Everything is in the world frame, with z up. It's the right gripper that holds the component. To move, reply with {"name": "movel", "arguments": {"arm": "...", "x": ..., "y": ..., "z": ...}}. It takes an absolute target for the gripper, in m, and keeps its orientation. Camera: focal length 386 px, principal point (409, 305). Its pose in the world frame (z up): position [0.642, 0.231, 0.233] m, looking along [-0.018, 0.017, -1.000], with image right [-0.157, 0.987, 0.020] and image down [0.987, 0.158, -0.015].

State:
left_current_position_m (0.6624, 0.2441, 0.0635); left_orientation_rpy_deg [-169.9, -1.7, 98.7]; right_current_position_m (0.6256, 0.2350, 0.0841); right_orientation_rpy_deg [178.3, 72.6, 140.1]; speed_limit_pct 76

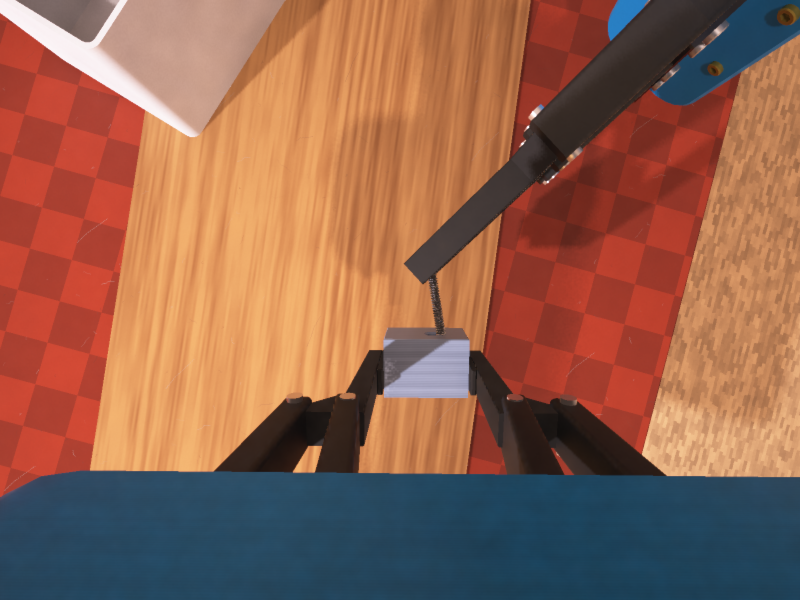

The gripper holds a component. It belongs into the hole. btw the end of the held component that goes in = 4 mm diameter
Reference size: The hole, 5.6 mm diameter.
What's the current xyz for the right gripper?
(0.6256, 0.2350, 0.0841)
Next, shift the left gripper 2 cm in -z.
{"name": "movel", "arguments": {"arm": "left", "x": 0.6624, "y": 0.2441, "z": 0.0435}}
